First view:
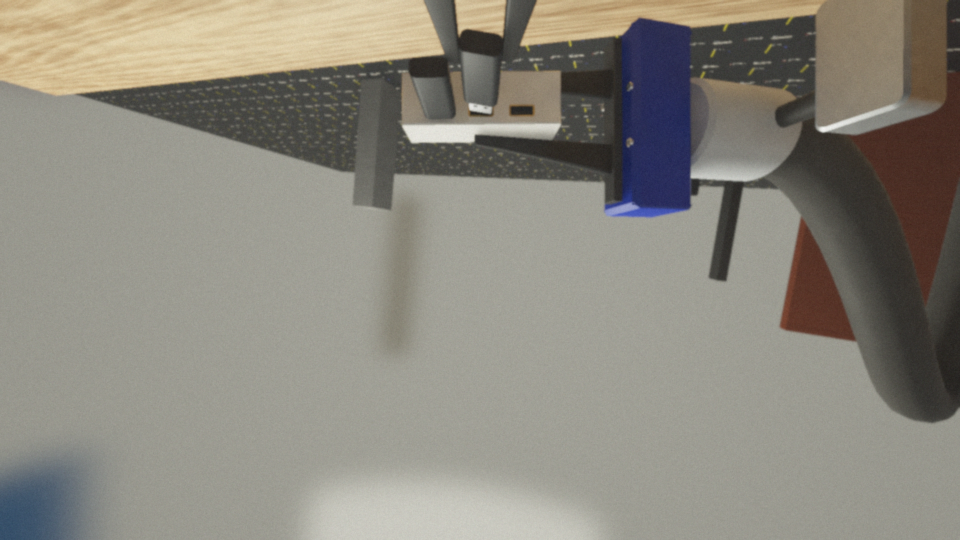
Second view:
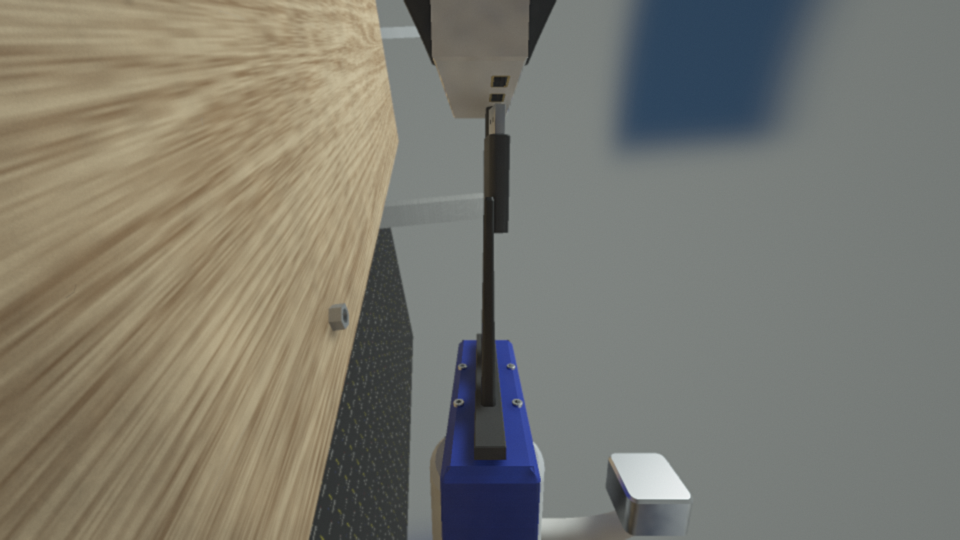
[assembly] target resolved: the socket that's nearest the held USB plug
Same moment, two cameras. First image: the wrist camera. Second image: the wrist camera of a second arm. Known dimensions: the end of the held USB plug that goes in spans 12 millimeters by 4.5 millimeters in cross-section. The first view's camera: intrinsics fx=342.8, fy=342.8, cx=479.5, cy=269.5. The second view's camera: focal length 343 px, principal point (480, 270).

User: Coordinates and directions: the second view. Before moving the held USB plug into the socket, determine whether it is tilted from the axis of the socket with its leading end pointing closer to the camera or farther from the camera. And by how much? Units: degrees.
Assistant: 0 degrees
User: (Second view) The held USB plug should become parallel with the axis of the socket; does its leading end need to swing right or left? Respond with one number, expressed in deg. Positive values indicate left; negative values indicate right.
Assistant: 0
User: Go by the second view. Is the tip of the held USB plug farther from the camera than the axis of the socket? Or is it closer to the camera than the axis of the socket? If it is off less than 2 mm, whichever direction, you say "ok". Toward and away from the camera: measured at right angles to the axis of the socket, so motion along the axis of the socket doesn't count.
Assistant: ok
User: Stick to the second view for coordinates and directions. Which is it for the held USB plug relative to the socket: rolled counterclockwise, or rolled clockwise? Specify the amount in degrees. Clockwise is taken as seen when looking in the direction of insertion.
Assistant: 10 degrees clockwise
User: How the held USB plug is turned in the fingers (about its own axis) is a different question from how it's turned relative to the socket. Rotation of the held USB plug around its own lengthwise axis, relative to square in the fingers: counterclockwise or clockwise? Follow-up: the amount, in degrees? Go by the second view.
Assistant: 10 degrees clockwise
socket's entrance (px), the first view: (481, 110)
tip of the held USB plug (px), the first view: (481, 107)
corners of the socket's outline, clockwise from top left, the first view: (469, 106), (492, 106), (492, 115), (469, 115)
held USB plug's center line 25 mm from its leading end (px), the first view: (481, 82)
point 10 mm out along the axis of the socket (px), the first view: (480, 102)
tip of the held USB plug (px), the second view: (496, 106)
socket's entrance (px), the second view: (496, 97)
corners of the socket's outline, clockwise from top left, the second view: (491, 93), (503, 93), (501, 101), (490, 101)
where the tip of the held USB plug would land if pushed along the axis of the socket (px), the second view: (497, 97)
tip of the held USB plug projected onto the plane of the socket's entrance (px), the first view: (481, 110)
